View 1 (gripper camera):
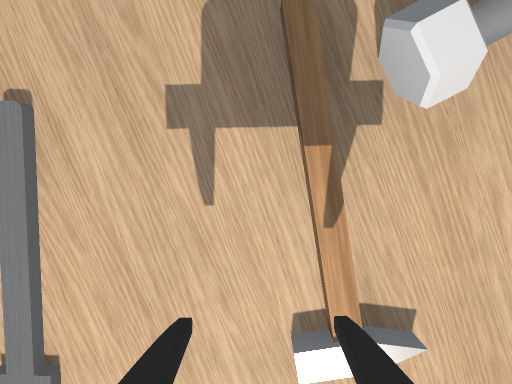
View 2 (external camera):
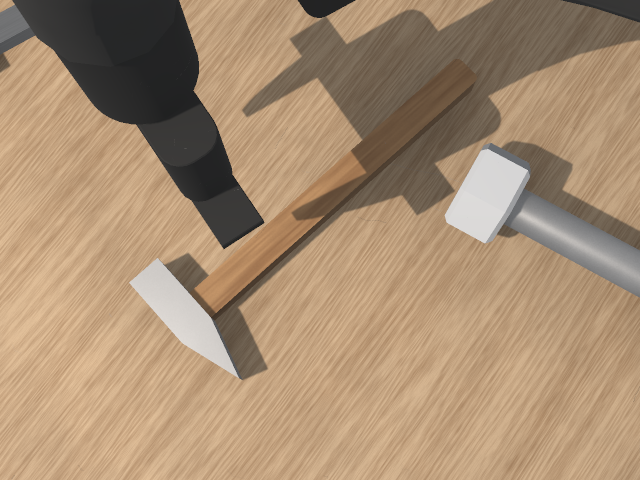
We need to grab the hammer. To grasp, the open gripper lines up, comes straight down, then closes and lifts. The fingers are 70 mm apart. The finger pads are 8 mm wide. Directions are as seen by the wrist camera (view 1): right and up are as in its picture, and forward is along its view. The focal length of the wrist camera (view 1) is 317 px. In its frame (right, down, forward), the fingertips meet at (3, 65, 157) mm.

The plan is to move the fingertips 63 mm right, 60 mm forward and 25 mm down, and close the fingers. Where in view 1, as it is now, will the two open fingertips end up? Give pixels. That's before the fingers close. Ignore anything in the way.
(301, 324) and (404, 323)

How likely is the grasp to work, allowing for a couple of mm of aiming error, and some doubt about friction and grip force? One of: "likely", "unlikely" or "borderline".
likely

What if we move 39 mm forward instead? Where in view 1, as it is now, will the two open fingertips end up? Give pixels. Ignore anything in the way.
(204, 298) and (318, 296)

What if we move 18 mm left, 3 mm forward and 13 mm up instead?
(158, 294) and (296, 293)

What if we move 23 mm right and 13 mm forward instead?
(240, 314) and (371, 312)

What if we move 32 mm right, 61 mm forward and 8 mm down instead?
(256, 298) and (358, 297)

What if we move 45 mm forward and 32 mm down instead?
(206, 344) and (316, 343)
